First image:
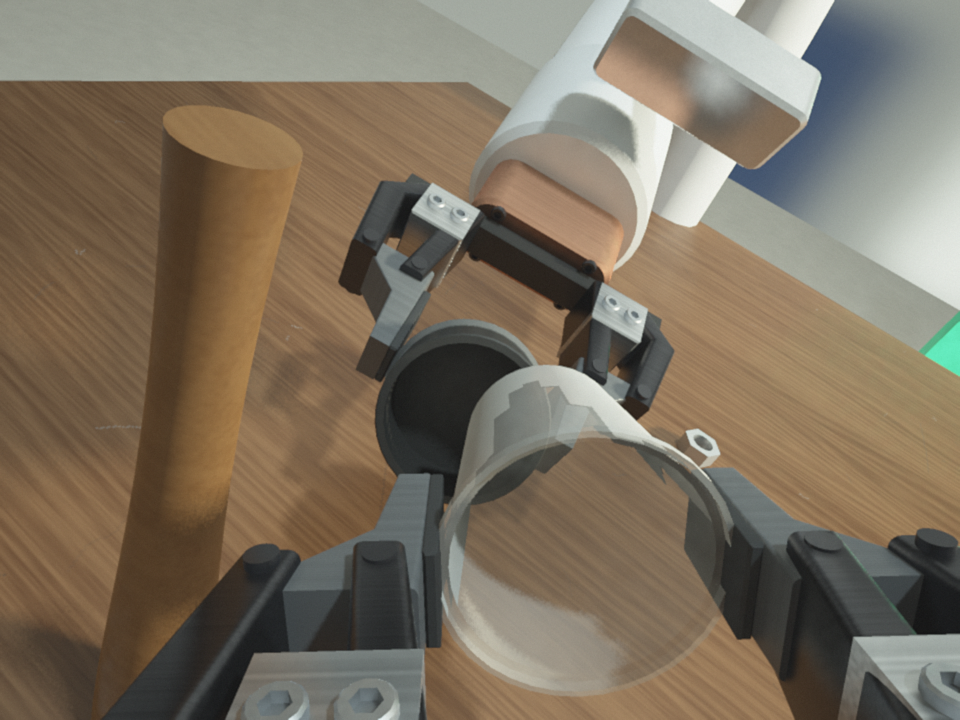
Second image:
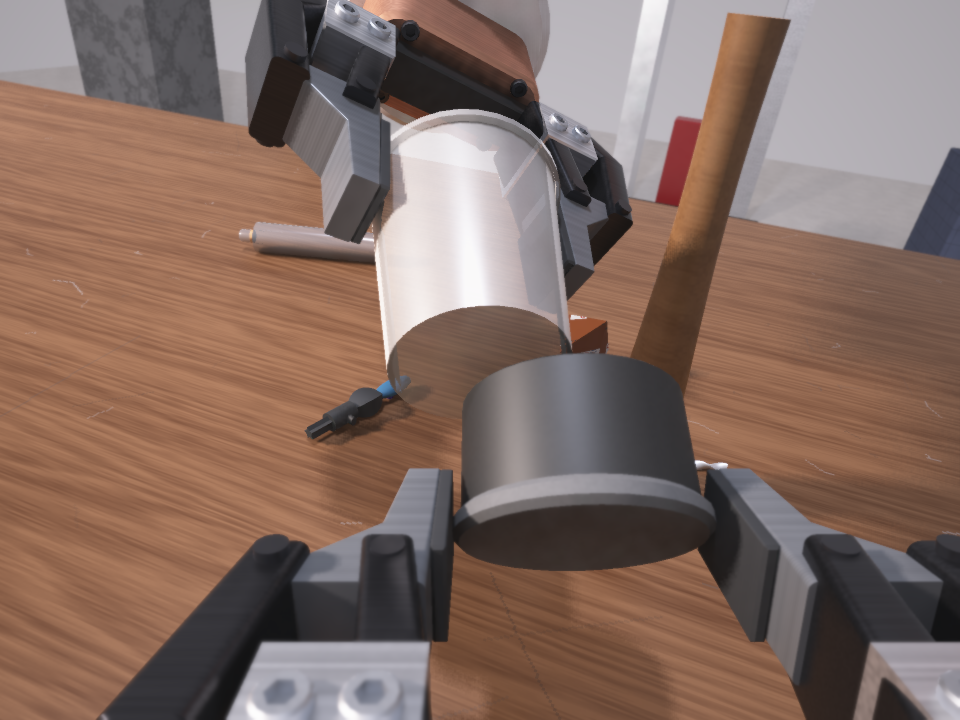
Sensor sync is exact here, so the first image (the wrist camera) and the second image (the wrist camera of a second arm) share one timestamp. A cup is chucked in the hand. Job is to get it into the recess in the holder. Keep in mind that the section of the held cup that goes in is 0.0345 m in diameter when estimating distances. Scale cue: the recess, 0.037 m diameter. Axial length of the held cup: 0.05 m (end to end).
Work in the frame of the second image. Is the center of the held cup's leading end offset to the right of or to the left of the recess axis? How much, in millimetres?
left, 16.6 mm

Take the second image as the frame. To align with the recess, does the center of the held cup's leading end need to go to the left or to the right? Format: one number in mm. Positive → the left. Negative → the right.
-16.6

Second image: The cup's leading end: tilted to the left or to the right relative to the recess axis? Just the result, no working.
right

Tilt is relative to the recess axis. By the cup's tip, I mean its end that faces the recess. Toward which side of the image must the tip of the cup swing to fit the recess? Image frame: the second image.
Left

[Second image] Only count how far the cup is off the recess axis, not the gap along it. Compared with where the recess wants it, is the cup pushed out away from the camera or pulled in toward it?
Pulled in

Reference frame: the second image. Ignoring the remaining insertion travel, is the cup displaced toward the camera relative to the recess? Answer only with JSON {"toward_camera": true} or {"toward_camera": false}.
{"toward_camera": true}

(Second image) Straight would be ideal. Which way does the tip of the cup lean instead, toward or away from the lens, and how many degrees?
Toward the lens, 6.5°
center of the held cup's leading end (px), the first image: (543, 437)
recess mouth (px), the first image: (463, 421)
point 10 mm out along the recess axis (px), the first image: (462, 432)
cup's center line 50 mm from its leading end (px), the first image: (585, 572)
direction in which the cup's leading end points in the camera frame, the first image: [-0.03, -0.28, 0.96]
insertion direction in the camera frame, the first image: [-0.01, -0.14, 0.99]
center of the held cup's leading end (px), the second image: (480, 368)
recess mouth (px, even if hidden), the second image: (570, 408)
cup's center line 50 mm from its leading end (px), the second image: (462, 199)
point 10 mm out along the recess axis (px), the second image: (566, 363)
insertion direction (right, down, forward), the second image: [0.00, 0.86, -0.52]
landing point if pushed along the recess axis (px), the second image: (480, 391)
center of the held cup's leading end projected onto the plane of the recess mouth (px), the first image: (541, 432)
